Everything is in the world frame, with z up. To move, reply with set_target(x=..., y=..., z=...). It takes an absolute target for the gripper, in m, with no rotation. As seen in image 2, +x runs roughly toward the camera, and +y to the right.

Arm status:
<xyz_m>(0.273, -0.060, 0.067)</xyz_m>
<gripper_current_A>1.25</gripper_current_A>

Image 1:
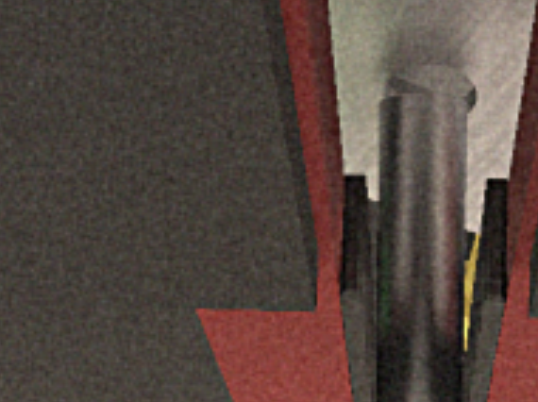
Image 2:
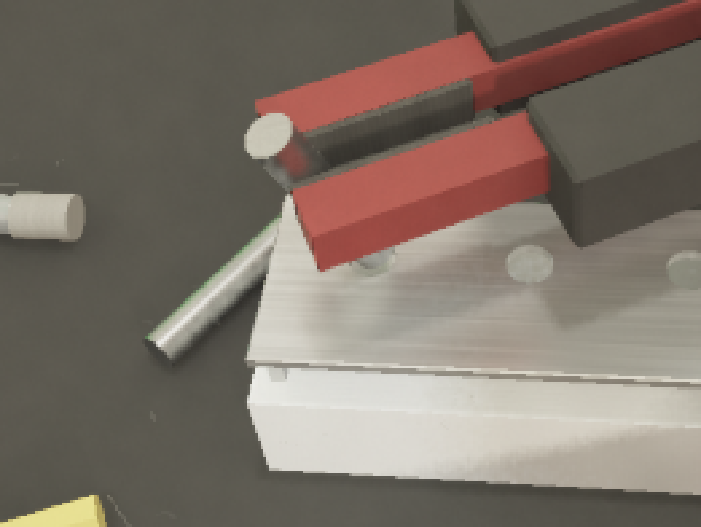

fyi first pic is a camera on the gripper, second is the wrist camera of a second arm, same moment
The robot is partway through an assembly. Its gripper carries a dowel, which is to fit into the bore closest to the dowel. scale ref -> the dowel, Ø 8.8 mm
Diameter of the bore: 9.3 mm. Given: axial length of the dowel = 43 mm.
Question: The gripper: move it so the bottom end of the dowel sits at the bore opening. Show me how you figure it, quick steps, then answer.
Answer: Now at (0.273, -0.060, 0.067)
Move by (0.001, -0.001, -0.002)
x: 0.273 + 0.001 = 0.274
y: -0.060 - 0.001 = -0.061
z: 0.067 - 0.002 = 0.065
So: set_target(x=0.274, y=-0.061, z=0.065)
